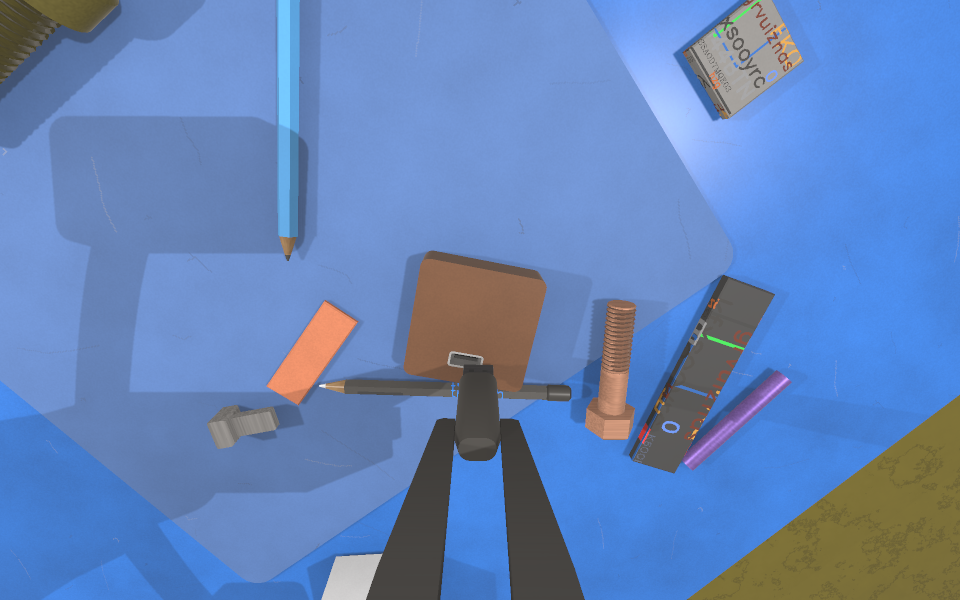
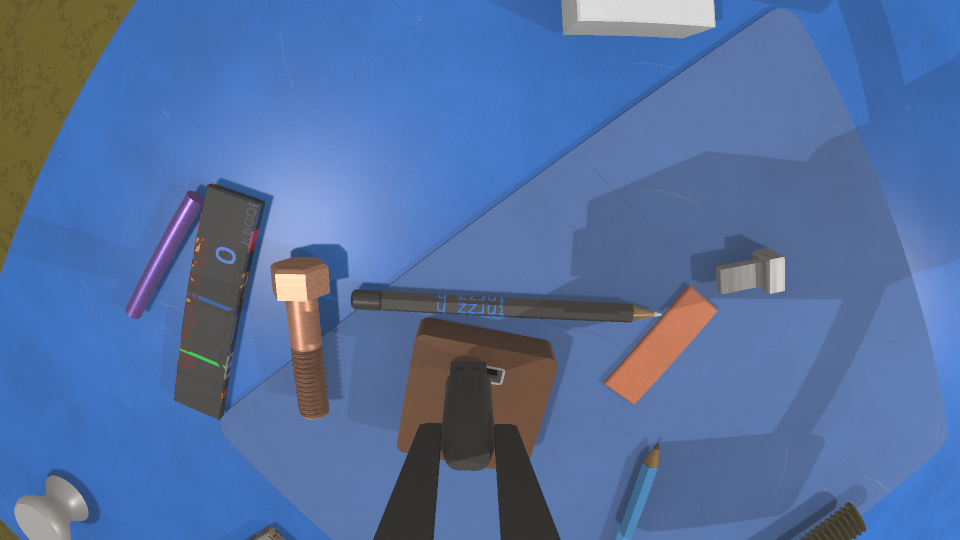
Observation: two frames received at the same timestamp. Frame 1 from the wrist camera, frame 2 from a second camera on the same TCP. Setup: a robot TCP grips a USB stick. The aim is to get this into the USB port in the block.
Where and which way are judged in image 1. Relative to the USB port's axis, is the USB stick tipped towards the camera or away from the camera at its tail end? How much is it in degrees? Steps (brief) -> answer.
If it were straight, the USB stick would be seen about 26° from end-on
It's seen about 26° from end-on
Its tail end leans 26 - 26 = 0°
Answer: 0°
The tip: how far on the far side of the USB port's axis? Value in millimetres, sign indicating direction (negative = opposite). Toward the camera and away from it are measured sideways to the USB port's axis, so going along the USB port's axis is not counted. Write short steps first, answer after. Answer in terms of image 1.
Image 1: tip at [478, 369], USB port at [465, 361]
Image 2: tip at [468, 367], USB port at [483, 373]
Let g be the gap along the axis, d the offset away from image 1's camera, and s the offset to the right in image 1
s ≈ 5.2 mm
In image 1 it looks 3.3 mm out along the axis: 0.43 g + 0.9 d - 0.03 s = 3.3
In image 2 it looks -2.3 mm out along the axis: 0.46 g - 0.89 d - 0.01 s = -2.3
Solving: g = 1.3 mm, d = 3.2 mm
Answer: +3.2
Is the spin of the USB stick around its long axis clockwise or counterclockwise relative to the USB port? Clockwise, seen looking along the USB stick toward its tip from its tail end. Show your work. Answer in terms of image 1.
Across its tip, its midline runs from [463, 369] to [493, 369]
Matched to the USB port, that would run from [463, 366] to [492, 372]
So it's rolled about 11° counterclockwise
Answer: Counterclockwise
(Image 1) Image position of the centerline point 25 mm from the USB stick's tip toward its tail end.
[477, 401]
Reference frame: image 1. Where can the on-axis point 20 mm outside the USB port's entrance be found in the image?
[464, 384]
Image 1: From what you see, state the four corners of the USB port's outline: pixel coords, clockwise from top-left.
[451, 352], [481, 358], [479, 369], [449, 363]
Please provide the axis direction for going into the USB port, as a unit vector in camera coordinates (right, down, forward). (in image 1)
[-0.03, -0.29, 0.96]
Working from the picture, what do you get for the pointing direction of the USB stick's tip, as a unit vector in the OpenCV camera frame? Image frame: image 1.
[-0.01, -0.29, 0.96]
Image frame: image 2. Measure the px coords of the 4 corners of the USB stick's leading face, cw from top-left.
[450, 360], [486, 361], [486, 373], [450, 372]
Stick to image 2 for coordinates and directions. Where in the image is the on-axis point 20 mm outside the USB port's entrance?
[483, 403]
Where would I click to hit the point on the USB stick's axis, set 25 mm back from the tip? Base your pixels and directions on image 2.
[468, 404]
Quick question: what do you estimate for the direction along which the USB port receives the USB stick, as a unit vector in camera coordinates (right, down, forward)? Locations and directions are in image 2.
[0.01, -0.29, 0.96]
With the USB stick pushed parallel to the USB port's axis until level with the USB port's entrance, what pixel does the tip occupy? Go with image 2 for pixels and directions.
[468, 365]
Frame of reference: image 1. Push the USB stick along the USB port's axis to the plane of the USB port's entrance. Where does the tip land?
[478, 368]
